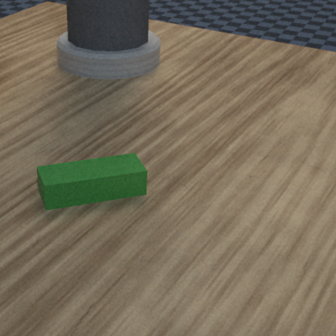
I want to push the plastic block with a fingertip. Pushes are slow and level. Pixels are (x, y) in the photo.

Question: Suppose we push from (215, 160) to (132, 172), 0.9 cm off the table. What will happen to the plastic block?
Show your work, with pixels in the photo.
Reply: In the photo, it goes mostly left.
The center of mass is at (91, 180).
The push's line passes through the center of mass.
Pushing left, through the center of mass, slides it with almost no turn.
Answer: It slides along with almost no turn.
